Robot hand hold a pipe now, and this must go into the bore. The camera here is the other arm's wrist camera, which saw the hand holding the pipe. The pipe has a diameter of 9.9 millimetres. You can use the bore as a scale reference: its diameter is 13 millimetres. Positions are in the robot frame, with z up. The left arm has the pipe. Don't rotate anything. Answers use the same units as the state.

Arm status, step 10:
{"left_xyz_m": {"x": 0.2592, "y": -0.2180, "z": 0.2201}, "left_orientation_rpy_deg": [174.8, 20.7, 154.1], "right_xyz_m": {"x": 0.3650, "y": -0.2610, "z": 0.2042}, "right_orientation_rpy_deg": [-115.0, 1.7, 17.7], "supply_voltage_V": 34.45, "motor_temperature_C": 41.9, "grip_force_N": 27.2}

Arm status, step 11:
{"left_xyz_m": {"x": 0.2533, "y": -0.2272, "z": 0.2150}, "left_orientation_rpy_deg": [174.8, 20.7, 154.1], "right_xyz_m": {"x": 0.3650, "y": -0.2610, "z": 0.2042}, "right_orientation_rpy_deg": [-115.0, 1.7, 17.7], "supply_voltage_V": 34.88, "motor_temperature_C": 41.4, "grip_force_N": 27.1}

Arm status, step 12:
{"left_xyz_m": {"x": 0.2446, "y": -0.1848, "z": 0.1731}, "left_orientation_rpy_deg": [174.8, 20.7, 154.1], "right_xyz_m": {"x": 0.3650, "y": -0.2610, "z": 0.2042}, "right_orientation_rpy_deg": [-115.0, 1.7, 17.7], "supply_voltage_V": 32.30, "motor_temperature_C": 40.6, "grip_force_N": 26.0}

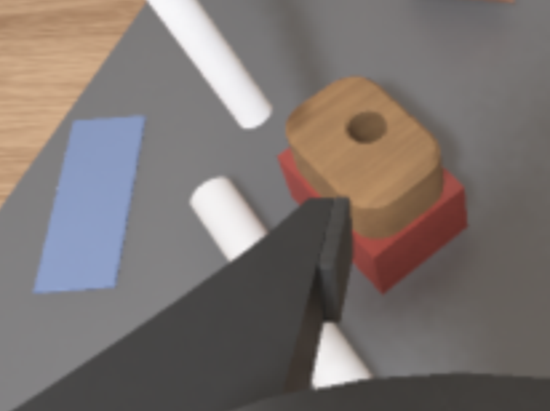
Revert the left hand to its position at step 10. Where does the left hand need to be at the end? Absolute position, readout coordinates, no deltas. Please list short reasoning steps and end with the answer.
Now at {"x": 0.2446, "y": -0.1848, "z": 0.1731}
Move by {"x": 0.0146, "y": -0.0332, "z": 0.0470}
x: 0.2446 + 0.0146 = 0.2592
y: -0.1848 - 0.0332 = -0.2180
z: 0.1731 + 0.0470 = 0.2201
Answer: {"x": 0.2592, "y": -0.2180, "z": 0.2201}

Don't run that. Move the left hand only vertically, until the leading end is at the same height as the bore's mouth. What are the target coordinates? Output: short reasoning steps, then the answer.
Now at {"x": 0.2446, "y": -0.1848, "z": 0.1731}
Move by {"x": 0.0000, "y": 0.0000, "z": -0.0402}
x: 0.2446 + 0.0000 = 0.2446
y: -0.1848 + 0.0000 = -0.1848
z: 0.1731 - 0.0402 = 0.1329
Answer: {"x": 0.2446, "y": -0.1848, "z": 0.1329}
